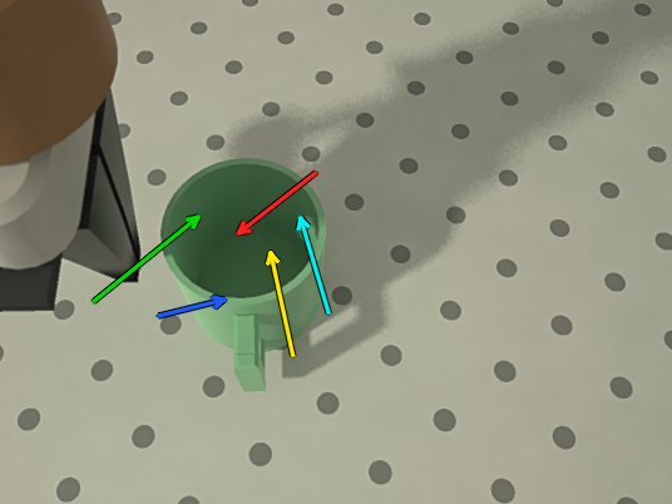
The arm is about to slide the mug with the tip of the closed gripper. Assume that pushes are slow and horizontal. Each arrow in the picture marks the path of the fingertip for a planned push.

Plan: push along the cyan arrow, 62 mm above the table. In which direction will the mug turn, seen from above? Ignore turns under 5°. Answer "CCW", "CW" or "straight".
CCW
